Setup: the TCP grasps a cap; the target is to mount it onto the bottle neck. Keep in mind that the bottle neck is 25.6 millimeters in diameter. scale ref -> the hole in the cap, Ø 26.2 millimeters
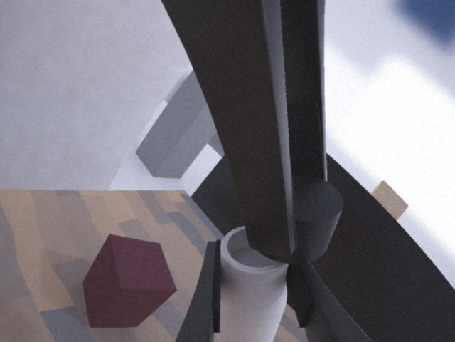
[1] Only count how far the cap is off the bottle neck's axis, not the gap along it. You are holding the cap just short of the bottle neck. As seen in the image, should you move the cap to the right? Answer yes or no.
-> No
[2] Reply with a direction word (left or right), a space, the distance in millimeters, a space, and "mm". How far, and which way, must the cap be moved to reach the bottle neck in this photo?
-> left 11 mm
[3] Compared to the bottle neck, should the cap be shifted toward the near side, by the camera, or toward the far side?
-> Toward the near side, 5 mm.
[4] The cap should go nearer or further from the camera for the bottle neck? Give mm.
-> Nearer, 5 mm.
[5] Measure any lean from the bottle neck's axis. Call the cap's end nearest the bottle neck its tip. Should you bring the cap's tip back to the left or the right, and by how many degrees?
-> The right, 3.4°
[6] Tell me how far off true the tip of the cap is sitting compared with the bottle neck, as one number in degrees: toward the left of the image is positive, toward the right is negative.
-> 3.4°
